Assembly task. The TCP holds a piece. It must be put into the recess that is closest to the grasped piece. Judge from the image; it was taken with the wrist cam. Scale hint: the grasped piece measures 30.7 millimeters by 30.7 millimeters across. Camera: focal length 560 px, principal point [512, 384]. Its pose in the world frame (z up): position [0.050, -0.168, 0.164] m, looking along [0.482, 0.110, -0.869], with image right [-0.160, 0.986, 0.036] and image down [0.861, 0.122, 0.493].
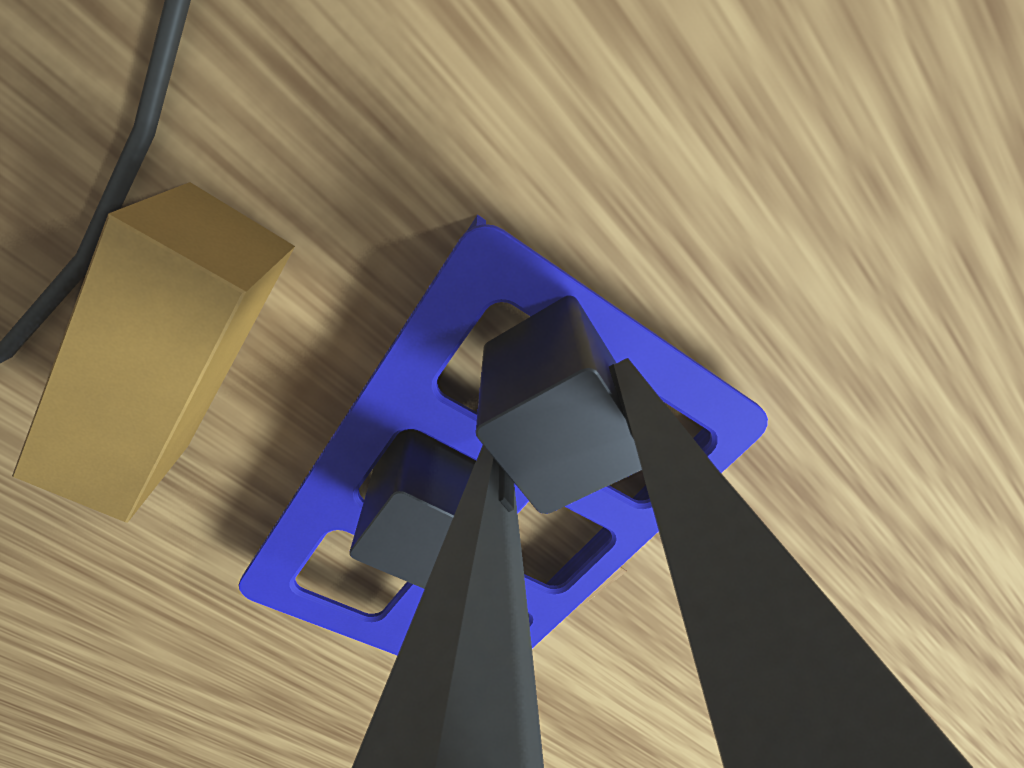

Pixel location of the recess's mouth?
[513, 376]

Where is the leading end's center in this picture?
[552, 360]

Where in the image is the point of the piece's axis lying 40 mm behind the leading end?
[564, 439]

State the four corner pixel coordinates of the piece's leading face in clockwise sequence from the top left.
[481, 346], [571, 293], [621, 373], [535, 419]

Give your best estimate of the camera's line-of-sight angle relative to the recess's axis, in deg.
29°

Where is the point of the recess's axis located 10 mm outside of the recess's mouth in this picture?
[514, 393]

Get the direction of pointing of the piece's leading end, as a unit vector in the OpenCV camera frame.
[0.00, -0.50, 0.87]

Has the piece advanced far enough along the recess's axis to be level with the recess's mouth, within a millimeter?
Yes

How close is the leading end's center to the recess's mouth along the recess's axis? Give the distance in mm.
1 mm

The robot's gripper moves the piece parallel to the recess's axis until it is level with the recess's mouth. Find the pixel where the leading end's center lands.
[552, 358]

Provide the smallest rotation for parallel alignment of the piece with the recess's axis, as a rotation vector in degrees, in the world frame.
[-2, 0, 0]

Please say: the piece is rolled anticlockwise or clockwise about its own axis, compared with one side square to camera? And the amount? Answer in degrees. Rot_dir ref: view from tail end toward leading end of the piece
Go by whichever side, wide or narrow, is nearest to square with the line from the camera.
Anticlockwise, 23°

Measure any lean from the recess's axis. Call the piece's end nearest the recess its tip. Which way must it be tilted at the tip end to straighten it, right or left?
left

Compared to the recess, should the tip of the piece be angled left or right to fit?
Left.

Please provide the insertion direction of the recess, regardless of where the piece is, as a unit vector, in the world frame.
[0.00, 0.00, -1.00]

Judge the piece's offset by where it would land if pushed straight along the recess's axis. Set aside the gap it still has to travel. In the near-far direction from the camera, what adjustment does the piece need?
Move it farther from the camera.

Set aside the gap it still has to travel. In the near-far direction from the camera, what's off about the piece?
It's too near the camera.

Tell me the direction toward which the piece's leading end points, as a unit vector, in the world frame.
[-0.01, 0.03, -1.00]

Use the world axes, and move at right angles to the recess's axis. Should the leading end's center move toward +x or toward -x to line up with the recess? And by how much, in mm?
+x, 7 mm

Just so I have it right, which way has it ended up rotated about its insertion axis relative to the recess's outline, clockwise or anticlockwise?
Clockwise

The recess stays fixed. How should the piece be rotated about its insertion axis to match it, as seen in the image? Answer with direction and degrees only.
counterclockwise 23 degrees

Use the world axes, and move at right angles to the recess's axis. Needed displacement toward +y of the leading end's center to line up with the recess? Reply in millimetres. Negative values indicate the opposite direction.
-11

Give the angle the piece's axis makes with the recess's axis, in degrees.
2°
